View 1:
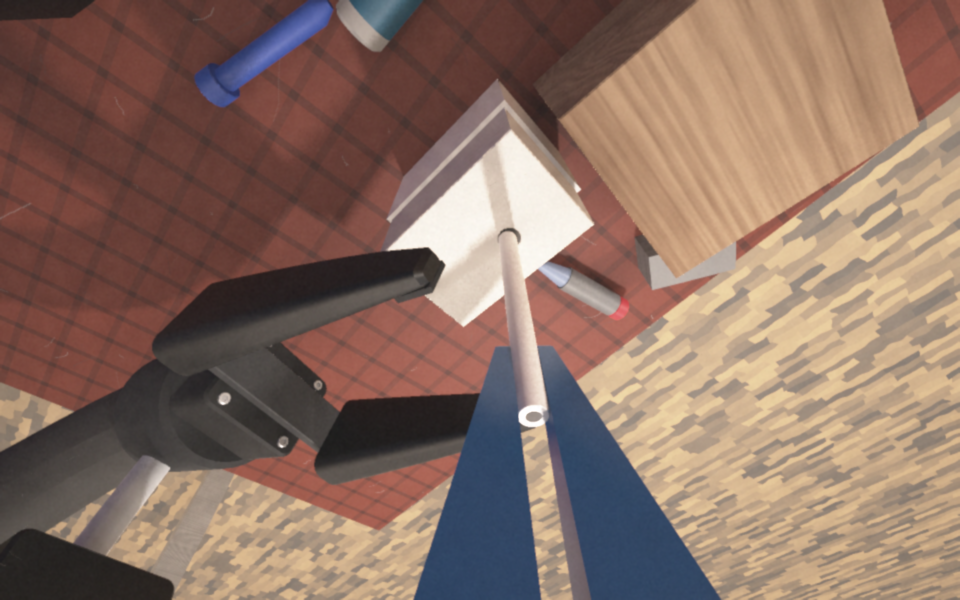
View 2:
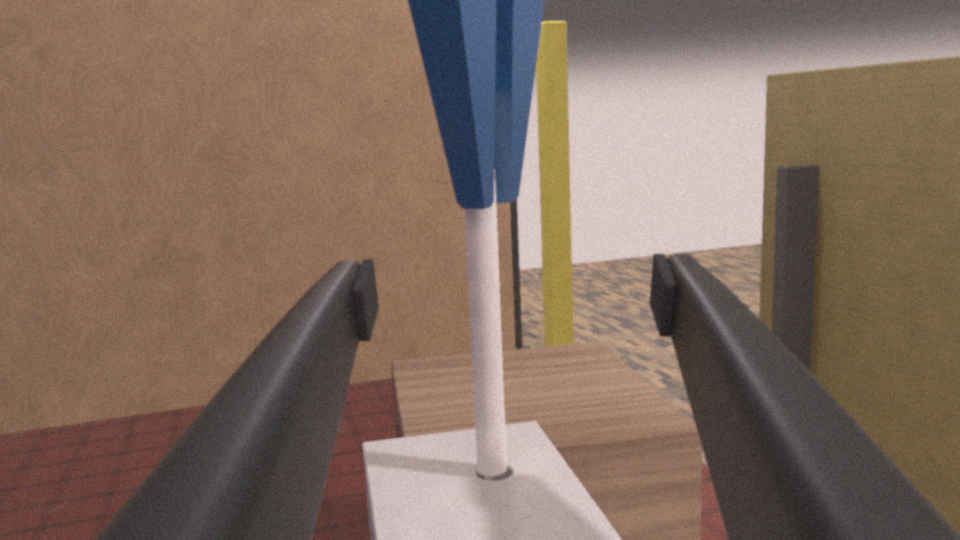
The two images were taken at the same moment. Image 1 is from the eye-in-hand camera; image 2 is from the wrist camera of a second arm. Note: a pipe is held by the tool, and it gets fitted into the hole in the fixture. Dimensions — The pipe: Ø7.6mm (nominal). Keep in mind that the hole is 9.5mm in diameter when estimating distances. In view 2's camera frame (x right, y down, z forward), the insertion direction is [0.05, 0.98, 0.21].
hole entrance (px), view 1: (509,238)
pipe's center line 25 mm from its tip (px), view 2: (487,376)
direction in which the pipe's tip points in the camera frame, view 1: [-0.01, -0.56, 0.83]
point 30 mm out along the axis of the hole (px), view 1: (515,276)
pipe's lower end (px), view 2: (491,469)
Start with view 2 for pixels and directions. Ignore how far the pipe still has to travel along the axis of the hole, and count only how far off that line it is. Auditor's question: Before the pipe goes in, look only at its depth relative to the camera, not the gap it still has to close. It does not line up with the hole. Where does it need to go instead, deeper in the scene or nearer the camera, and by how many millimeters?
Deeper in the scene, 0.7 mm
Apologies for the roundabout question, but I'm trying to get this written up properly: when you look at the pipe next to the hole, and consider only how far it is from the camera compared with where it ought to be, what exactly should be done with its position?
Move it farther from the camera
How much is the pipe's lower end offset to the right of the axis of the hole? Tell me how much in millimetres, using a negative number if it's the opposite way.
-0.5
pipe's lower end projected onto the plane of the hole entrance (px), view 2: (492,472)
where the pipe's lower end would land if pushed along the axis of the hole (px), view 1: (507,238)
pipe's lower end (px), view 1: (507,239)
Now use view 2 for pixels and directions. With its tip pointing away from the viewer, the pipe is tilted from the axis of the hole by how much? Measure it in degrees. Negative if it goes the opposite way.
0
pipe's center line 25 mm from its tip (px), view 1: (512,270)
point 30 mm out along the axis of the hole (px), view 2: (489,359)
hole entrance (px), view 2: (494,471)
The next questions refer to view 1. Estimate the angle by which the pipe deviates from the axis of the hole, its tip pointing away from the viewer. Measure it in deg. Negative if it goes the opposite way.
0
